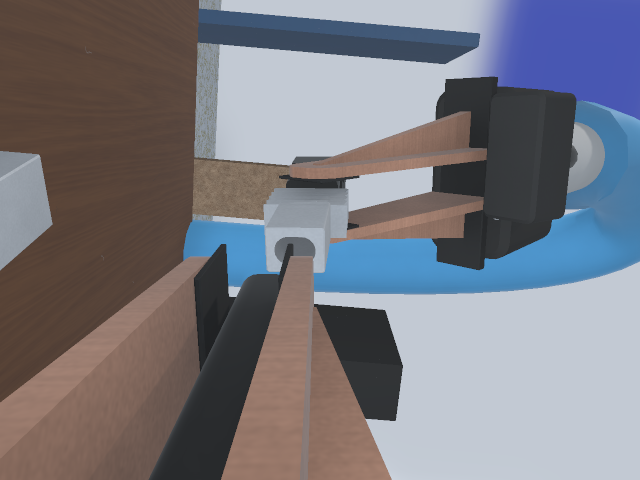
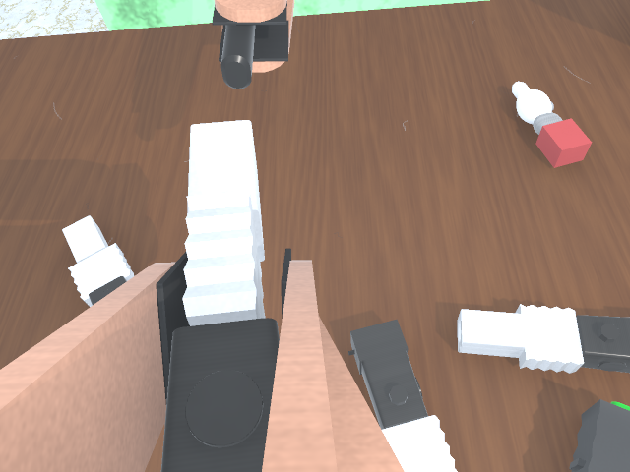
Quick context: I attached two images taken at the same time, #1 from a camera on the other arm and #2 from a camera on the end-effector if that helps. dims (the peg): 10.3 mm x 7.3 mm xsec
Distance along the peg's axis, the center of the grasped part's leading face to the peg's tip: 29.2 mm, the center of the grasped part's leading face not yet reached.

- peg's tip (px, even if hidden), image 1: (267, 289)
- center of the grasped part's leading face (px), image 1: (294, 250)
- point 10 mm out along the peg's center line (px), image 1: (272, 274)
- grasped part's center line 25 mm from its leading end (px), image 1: (305, 220)
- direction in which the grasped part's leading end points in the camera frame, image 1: [-0.08, 0.34, -0.94]
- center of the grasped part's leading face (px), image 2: (225, 149)
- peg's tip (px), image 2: (236, 75)
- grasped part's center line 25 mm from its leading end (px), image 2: (228, 242)
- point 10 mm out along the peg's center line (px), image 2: (233, 102)
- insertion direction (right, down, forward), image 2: [-0.02, -0.82, 0.57]
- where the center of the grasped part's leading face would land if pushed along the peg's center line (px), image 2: (234, 62)
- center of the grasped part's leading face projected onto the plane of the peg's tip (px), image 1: (286, 289)

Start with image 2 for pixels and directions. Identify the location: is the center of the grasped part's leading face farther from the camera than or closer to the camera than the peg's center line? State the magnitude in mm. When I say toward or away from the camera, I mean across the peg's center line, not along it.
3.7 mm closer

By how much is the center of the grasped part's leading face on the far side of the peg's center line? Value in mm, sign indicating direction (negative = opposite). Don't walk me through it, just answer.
-3.7

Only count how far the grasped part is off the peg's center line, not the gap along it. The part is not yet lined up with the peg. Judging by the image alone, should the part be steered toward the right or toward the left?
Toward the right

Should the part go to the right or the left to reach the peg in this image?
The right

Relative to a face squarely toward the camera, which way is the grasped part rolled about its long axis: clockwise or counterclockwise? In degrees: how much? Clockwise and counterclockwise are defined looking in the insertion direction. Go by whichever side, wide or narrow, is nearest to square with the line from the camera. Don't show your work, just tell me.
7° counterclockwise

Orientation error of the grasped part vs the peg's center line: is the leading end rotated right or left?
left

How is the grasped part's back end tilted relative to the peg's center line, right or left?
right

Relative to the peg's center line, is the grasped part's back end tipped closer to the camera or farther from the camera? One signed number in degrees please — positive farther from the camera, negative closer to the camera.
-5

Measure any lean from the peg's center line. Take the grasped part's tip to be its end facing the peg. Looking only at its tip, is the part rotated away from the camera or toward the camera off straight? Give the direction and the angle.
Away from the camera, 5°

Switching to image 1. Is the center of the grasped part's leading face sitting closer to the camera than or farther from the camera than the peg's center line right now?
closer

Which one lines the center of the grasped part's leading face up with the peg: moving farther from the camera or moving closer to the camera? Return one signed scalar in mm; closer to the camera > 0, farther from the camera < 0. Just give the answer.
-1.1
